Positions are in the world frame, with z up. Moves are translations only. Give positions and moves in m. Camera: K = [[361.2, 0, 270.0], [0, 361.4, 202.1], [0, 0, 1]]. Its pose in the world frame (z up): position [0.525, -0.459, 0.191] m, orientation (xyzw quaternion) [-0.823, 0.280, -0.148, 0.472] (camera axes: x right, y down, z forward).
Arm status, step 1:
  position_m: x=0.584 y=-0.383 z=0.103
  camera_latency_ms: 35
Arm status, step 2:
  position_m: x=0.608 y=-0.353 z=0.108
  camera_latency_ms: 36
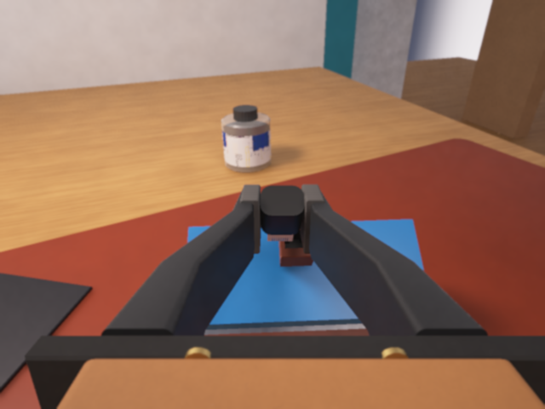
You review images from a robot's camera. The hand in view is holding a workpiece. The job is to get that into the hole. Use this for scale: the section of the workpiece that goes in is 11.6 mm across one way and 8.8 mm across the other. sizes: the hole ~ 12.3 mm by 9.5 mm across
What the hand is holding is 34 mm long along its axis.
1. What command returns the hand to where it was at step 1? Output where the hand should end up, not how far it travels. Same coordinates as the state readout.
x=0.584 y=-0.383 z=0.103
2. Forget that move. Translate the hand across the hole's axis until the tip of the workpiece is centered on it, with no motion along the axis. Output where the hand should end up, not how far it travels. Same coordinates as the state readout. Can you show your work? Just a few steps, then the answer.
Now at x=0.608 y=-0.353 z=0.108
Move by x=0.007 y=-0.006 z=-0.001
x: 0.608 + 0.007 = 0.615
y: -0.353 - 0.006 = -0.359
z: 0.108 - 0.001 = 0.107
So: x=0.615 y=-0.359 z=0.107
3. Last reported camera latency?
36 ms
